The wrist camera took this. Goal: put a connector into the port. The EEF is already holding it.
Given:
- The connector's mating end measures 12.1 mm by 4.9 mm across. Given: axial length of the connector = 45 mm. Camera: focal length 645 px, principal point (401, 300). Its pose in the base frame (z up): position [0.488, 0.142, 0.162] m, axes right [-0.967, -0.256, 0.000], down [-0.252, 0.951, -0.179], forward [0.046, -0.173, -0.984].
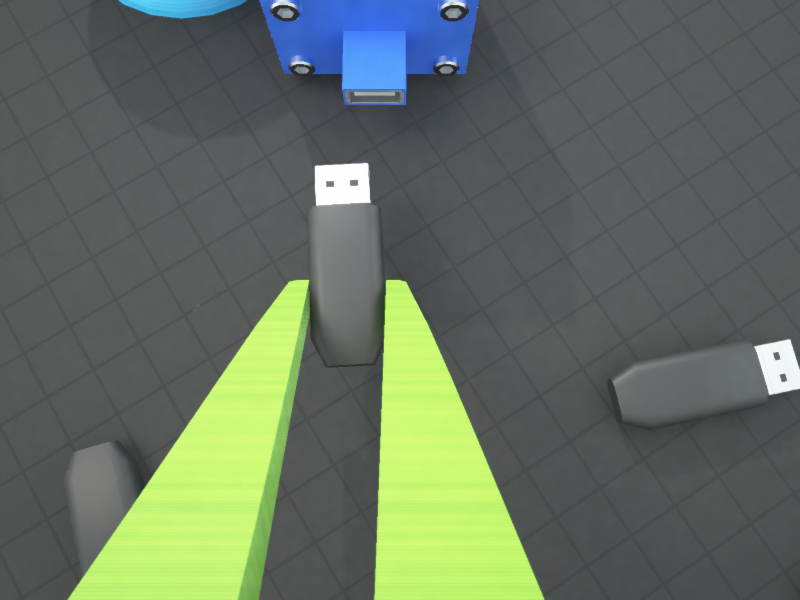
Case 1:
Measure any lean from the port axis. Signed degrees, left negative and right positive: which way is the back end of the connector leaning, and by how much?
+3°
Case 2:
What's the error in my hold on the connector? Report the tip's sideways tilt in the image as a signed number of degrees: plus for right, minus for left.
-3°
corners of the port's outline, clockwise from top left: (347, 91), (400, 91), (400, 102), (349, 102)
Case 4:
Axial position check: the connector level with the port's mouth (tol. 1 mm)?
no
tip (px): (342, 168)
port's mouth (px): (374, 97)
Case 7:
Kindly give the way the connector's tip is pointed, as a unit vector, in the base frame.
[0.31, -0.95, 0.00]
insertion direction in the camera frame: [0.00, -0.98, 0.18]
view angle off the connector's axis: 68 degrees
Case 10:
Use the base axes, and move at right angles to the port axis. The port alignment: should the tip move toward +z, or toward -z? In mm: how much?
-z, 3.1 mm
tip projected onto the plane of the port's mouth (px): (343, 90)
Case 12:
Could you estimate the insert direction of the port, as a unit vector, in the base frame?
[0.26, -0.97, 0.00]
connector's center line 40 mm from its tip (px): (349, 343)
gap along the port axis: 19.0 mm
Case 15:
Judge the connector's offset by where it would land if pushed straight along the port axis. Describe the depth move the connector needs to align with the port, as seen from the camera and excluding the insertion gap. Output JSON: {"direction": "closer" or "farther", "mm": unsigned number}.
{"direction": "farther", "mm": 2.6}
